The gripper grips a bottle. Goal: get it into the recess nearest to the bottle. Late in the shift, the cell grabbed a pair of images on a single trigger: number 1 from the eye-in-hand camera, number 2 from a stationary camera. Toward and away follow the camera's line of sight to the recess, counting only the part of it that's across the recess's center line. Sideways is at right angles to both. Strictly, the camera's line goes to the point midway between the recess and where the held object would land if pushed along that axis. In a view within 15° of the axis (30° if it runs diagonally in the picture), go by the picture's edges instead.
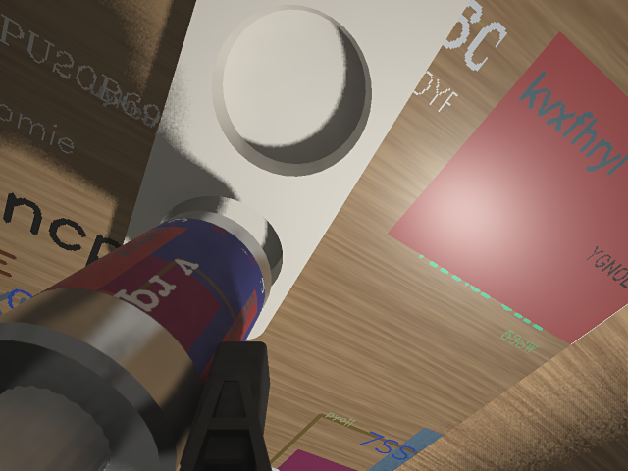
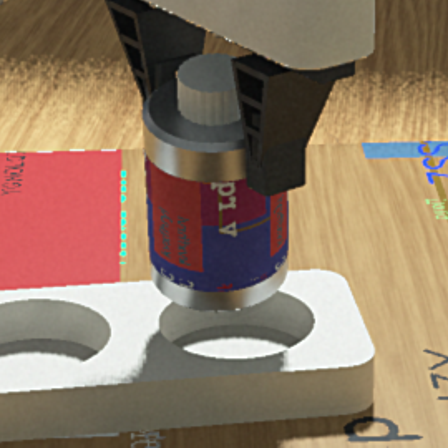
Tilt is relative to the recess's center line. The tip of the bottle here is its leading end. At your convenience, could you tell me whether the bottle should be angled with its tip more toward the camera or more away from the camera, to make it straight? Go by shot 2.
Toward

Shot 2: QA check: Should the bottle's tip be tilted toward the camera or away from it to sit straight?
The tip should be tilted 12° toward the camera.

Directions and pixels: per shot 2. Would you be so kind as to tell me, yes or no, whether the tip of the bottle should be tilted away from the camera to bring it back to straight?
No

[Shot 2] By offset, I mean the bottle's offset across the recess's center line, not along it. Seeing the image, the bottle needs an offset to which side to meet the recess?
The right

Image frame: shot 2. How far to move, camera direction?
1.2 mm away from the camera.

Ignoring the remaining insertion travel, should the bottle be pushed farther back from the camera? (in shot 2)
Yes.

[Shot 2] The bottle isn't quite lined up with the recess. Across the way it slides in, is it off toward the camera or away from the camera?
toward
